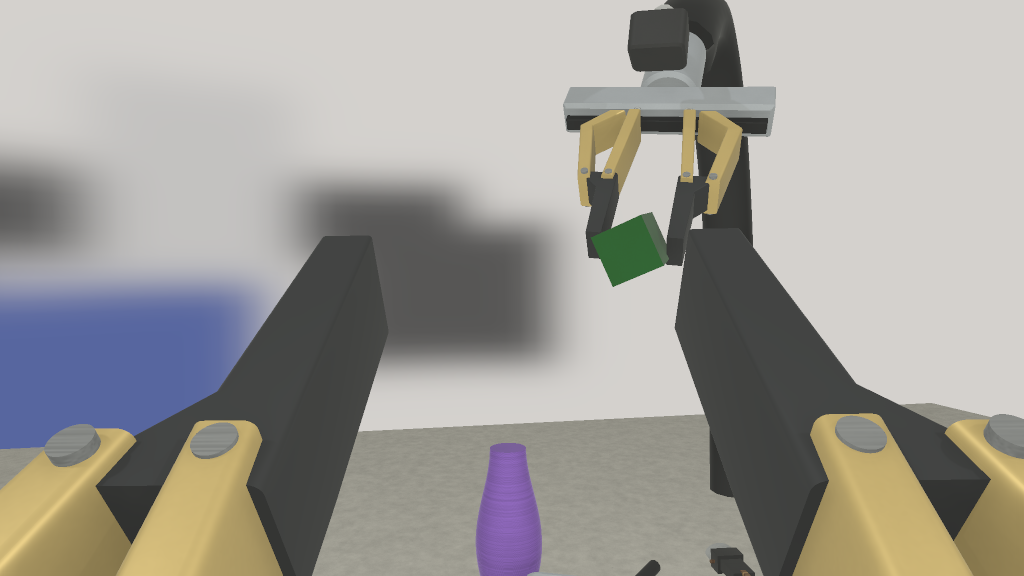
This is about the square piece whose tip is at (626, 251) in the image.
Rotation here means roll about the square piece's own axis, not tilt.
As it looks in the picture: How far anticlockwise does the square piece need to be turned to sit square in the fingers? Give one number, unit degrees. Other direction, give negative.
-29
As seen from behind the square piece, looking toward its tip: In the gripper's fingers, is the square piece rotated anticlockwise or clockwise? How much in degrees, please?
Clockwise, 29°
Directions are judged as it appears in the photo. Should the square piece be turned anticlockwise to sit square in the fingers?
No
